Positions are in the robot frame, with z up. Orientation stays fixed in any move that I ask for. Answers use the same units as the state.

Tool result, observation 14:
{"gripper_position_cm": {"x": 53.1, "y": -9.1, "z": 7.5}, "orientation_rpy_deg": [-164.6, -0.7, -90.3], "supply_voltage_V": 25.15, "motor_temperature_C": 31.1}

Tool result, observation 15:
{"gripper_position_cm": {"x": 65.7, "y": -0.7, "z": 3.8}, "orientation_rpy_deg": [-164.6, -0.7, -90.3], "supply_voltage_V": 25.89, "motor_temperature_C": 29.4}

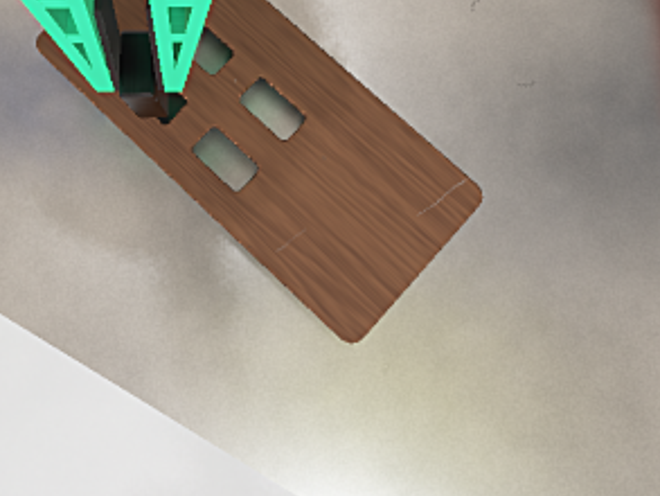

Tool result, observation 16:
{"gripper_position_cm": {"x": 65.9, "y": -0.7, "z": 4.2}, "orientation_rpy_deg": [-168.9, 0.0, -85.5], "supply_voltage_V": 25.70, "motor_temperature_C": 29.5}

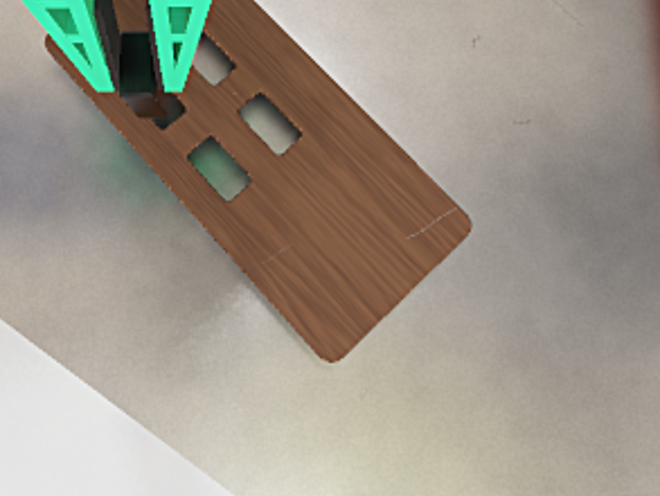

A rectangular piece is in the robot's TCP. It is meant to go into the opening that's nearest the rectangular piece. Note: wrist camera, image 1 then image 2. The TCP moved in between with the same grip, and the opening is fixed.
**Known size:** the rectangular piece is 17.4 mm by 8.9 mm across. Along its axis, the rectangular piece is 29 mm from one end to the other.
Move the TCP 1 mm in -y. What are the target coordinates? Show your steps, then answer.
Now at {"x": 65.9, "y": -0.7, "z": 4.2}
Move by {"x": 0.0, "y": -0.1, "z": 0.0}
x: 65.9 + 0.0 = 65.9
y: -0.7 - 0.1 = -0.8
z: 4.2 + 0.0 = 4.2
Answer: {"x": 65.9, "y": -0.8, "z": 4.2}

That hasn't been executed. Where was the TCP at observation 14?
{"x": 53.1, "y": -9.1, "z": 7.5}

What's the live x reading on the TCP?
65.9 cm
